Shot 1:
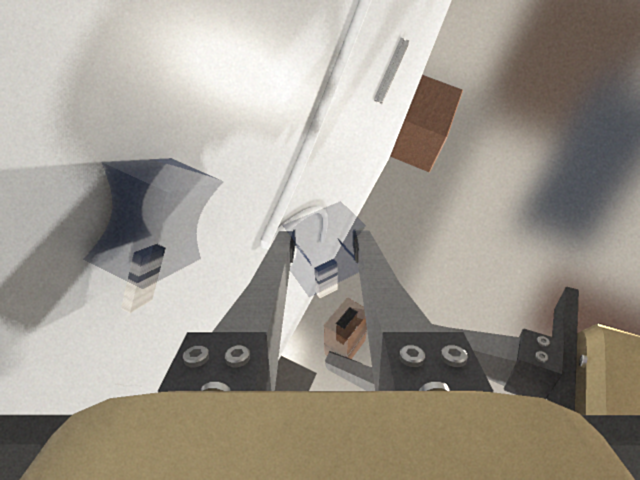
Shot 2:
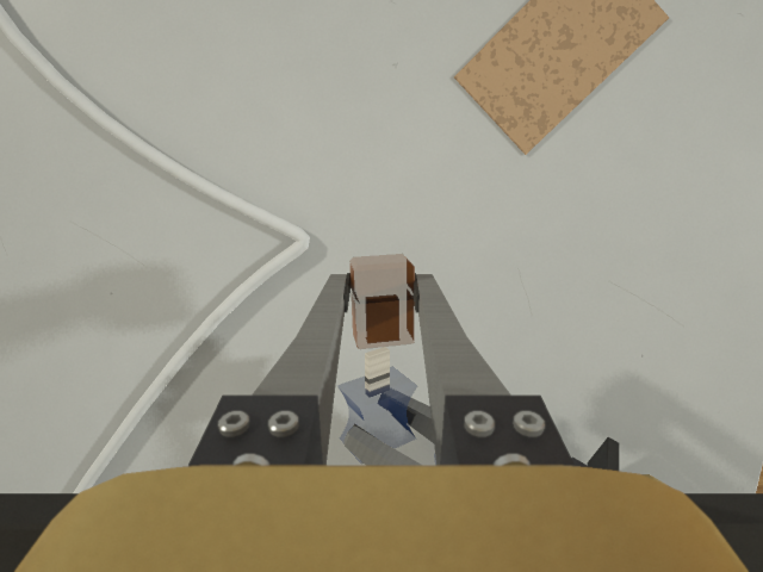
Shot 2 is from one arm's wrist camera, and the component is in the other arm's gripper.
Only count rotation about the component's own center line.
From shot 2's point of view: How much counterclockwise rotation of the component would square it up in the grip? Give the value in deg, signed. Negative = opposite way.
31

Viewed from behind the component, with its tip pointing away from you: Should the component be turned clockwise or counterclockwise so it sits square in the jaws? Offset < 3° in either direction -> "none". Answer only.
clockwise

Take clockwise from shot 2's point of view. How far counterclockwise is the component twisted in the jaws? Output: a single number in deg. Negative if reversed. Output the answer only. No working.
-31

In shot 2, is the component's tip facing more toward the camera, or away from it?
toward

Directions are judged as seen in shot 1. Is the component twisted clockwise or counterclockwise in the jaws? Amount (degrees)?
31° counterclockwise
